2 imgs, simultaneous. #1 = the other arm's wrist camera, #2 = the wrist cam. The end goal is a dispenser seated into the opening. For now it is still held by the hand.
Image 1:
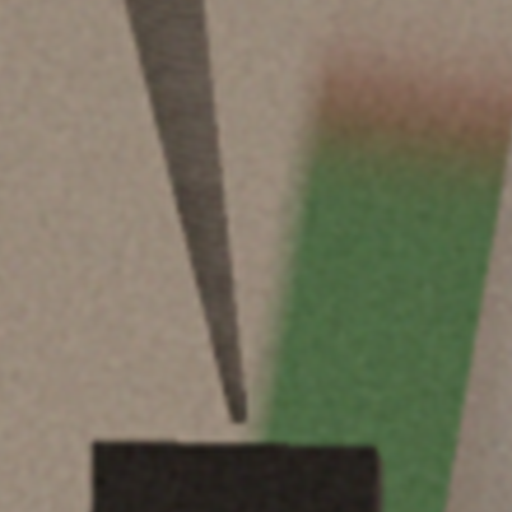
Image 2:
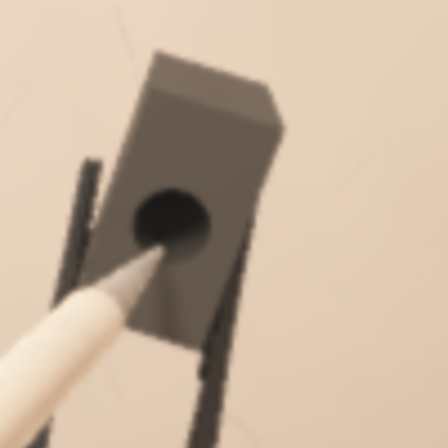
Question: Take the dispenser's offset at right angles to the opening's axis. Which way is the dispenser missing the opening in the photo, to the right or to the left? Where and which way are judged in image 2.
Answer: It's missing it to the left.
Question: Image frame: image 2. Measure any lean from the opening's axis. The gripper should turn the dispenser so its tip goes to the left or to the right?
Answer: So the tip goes to the left.
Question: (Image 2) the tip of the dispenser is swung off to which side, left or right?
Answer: right
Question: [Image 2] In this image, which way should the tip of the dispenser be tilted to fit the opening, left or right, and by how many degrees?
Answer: Left, 12 degrees
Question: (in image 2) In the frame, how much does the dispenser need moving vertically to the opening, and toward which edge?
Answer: 3.4 mm, toward the top edge
